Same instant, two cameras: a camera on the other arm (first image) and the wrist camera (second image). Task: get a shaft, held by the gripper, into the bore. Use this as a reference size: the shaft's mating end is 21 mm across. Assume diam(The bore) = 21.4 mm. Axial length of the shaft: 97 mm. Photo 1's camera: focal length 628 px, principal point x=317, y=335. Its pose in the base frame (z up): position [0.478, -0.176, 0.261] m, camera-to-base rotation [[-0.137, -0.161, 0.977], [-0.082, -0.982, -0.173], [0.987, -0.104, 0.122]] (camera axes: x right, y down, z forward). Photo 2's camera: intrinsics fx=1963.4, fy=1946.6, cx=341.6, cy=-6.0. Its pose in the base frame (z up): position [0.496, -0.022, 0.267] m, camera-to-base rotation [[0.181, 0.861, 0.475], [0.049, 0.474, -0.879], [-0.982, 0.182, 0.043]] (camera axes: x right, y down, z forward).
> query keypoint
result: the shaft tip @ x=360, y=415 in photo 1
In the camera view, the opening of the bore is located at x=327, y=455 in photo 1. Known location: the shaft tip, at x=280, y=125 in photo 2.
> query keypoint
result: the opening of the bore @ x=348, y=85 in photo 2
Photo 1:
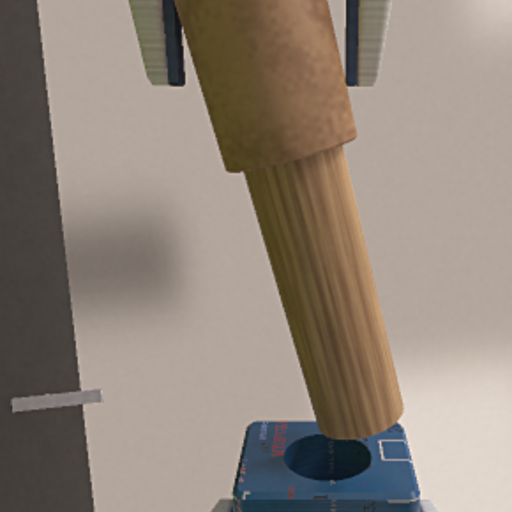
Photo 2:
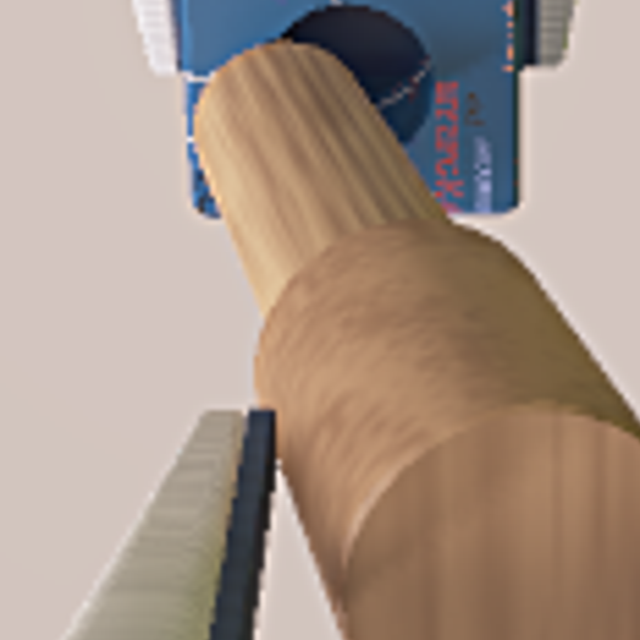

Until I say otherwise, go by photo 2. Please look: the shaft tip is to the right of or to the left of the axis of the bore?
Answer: left
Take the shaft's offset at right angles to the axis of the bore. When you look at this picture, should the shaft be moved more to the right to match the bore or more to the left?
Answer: right
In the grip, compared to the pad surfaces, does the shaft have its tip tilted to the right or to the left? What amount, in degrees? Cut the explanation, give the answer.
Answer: 15° left
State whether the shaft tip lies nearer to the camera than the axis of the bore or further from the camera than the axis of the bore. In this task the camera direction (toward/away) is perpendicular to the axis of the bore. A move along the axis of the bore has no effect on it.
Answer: further
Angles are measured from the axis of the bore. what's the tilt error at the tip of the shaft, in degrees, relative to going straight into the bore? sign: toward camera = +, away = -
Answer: -3°
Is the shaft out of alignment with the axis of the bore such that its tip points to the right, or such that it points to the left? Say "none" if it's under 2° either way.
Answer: left
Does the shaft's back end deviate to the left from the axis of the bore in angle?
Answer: no
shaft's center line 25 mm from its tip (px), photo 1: x=335, y=320
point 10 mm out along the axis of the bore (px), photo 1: x=327, y=419
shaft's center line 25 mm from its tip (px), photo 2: x=322, y=203
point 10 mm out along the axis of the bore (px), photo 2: x=345, y=113
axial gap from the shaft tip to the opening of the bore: 11 mm
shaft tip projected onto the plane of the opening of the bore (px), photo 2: x=286, y=94
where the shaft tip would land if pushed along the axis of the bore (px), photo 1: x=359, y=453
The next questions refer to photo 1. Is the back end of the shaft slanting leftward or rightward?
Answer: It slants leftward.
